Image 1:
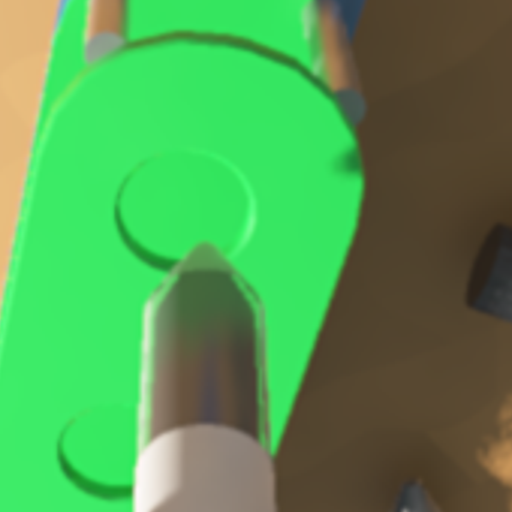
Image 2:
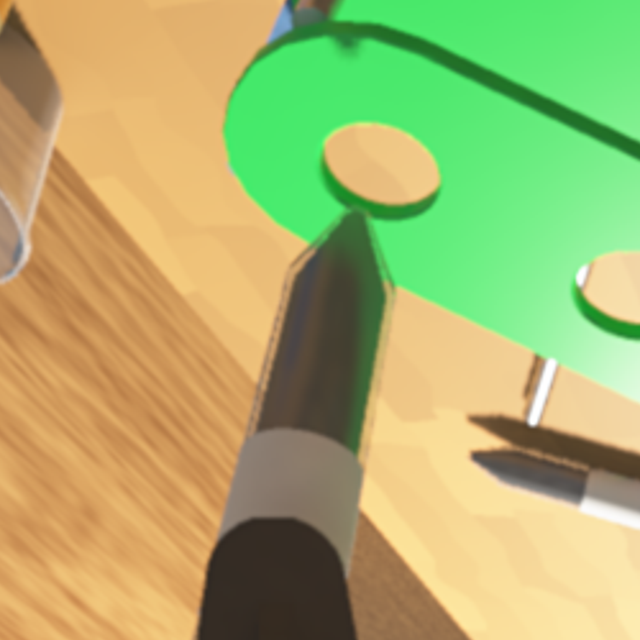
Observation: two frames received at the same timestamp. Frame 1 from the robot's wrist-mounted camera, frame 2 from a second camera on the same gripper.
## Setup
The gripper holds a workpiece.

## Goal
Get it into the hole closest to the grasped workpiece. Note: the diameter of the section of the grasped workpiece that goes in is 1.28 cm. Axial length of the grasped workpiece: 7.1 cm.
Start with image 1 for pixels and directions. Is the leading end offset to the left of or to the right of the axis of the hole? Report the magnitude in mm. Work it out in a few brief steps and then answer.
Leading end at (205, 253), hole at (184, 214)
Gap along the axis ≈ 9.9 mm
Pushed straight in, it lands at (203, 210)
Its miss has a component of 18.3 px to the right
Scale that way ≈ 8.53 px/mm
Offset = 18.3 / 8.53 = 2.1 mm
=> right, 2.1 mm
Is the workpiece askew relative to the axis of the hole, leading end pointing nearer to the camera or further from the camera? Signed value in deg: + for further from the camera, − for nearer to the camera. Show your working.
If it were straight, the workpiece would be seen about 30° from end-on
It's seen about 36° from end-on
Its rear end leans 36 - 30 = 6° further from the camera, so its leading end points nearer to the camera
=> -6
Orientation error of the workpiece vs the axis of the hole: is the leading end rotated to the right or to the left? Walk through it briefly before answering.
Leading end at (205, 253)
30 mm back along its center line: (205, 437)
If it were straight, that would be at (212, 411)
The difference has a component of 8.3 px to the left
At about 10.38 px/mm, that's 8.3 / 10.38 = 0.8 mm
Its rear end leans asin(0.8 / 30) = 2° that way, so its leading end points to the right
=> right
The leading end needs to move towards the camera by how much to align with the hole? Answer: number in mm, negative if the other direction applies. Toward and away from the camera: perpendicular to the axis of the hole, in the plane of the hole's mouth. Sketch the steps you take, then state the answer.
Image 1: leading end at (205, 253), hole at (184, 214)
Image 2: leading end at (356, 214), hole at (377, 173)
Let g be the gap along the axis, d the offset away from image 1's camera, and s the offset to the right in image 1
s ≈ 2.1 mm
In image 1 it looks 4.4 mm out along the axis: 0.48 g + 0.88 d - 0.01 s = 4.4
In image 2 it looks 5.5 mm out along the axis: 0.7 g - 0.11 d - 0.71 s = 5.5
Solving: g = 9.9 mm, d = -0.4 mm
=> -0.4
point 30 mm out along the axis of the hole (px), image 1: (188, 357)
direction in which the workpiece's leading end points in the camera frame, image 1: [0.00, -0.70, 0.71]
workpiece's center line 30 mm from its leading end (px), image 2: (310, 423)
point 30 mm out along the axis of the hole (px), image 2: (310, 352)
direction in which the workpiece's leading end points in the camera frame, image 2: [0.21, -0.69, 0.69]
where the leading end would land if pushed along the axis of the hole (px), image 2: (376, 160)
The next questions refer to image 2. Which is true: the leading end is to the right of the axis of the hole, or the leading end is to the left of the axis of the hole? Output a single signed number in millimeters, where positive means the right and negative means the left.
-0.7
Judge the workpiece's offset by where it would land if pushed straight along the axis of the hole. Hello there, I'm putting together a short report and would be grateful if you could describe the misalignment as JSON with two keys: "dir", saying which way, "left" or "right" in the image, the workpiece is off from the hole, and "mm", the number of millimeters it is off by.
{"dir": "left", "mm": 0.7}
